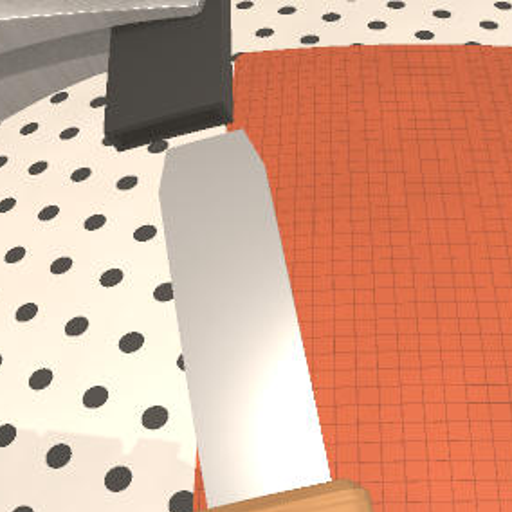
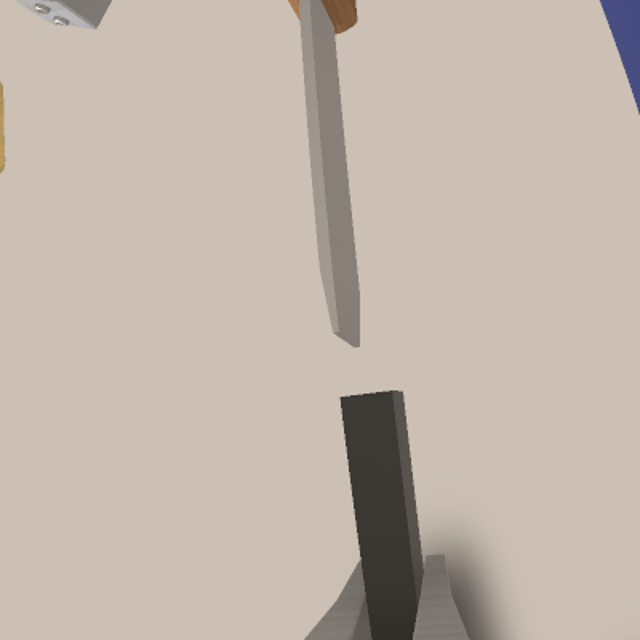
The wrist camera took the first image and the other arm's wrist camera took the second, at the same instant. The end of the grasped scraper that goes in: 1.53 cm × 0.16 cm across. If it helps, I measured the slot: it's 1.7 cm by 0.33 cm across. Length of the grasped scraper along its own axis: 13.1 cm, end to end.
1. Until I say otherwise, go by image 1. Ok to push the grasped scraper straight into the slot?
Not yet. Tilt the grasped scraper's tail end 6 deg to the left and 3 deg away from the viewer, pivoting on its tip. Turn it 6 deg anticlockwise, as seen from its tail end. Shift the grasped scraper 5.5 mm to the left and 5.8 mm away from the viewer. Then push it straight in.
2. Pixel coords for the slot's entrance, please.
(168, 127)
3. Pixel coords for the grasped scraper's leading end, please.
(205, 140)
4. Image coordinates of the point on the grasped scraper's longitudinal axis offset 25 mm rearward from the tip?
(229, 278)
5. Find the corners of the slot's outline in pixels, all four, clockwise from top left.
(113, 135), (216, 107), (223, 119), (122, 146)
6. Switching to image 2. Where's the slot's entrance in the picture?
(374, 393)
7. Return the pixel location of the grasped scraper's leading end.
(347, 340)
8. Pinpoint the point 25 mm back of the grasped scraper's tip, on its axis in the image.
(330, 171)
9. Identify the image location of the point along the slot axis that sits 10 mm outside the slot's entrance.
(365, 313)
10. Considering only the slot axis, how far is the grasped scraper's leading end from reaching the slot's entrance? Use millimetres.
7.6 mm
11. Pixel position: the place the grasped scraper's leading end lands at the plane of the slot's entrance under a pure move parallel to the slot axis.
(353, 396)
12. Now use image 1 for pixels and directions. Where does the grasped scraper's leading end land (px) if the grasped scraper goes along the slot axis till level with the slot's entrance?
(204, 102)
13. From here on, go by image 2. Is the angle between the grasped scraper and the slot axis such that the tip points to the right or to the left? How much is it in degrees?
Left, 1 deg
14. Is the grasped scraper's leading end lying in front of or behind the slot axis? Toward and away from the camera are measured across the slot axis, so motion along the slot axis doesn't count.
Behind
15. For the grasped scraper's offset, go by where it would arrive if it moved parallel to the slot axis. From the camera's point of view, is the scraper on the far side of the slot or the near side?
The far side
